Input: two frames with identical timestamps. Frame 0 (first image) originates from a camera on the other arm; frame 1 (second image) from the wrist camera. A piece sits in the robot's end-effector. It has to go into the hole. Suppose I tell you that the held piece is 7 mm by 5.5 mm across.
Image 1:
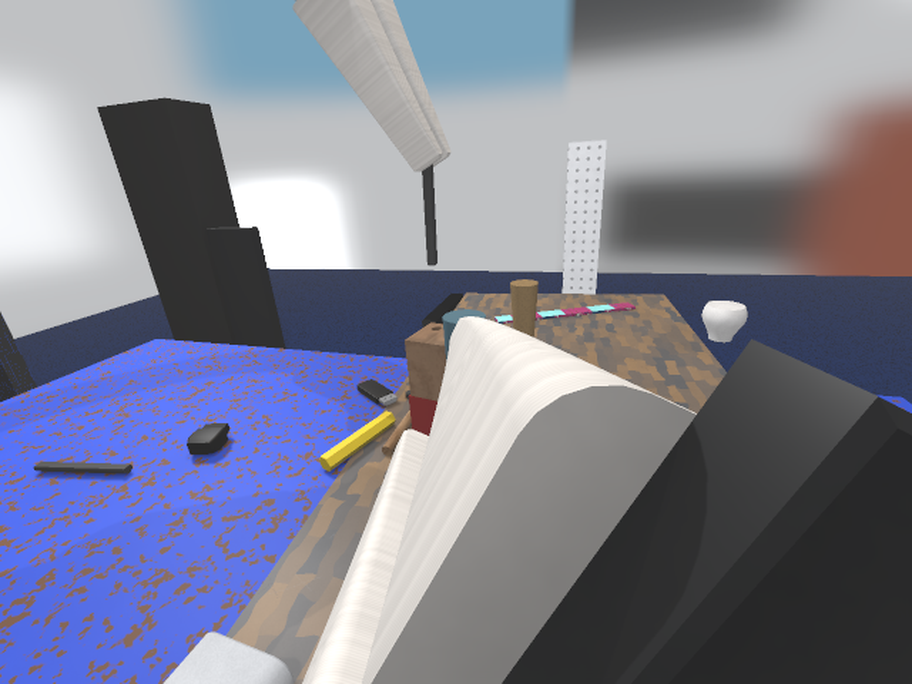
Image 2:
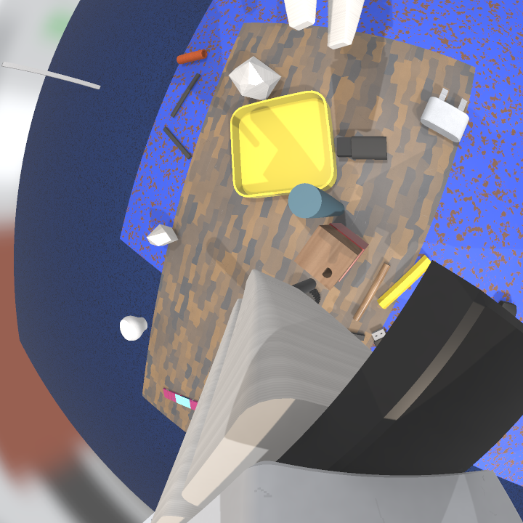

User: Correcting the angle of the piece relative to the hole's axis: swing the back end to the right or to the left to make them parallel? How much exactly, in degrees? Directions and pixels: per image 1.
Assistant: left, 1°

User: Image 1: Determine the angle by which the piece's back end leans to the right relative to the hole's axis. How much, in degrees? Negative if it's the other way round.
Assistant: 1

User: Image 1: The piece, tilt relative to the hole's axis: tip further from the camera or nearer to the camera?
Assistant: further

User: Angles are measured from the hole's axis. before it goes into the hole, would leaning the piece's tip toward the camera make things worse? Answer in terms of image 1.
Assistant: no
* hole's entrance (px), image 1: (437, 328)
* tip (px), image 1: (433, 264)
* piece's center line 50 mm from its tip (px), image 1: (428, 177)
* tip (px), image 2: (310, 284)
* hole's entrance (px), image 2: (326, 272)
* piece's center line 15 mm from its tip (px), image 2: (302, 287)
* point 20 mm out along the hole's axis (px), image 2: (320, 277)
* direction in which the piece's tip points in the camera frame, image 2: [0.45, -0.06, 0.89]
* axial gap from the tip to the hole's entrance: 42.1 mm
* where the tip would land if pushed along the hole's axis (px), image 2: (326, 272)
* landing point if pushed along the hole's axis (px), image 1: (437, 328)

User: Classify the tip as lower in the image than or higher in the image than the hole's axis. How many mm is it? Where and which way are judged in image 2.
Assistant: higher, 0.5 mm
